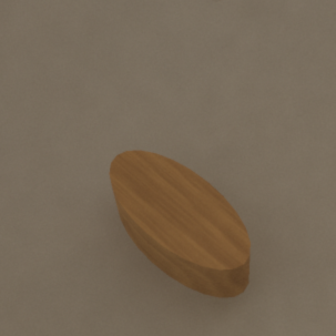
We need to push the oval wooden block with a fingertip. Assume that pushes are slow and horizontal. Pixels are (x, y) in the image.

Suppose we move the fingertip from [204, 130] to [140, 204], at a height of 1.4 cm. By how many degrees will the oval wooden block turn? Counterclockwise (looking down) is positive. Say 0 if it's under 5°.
26
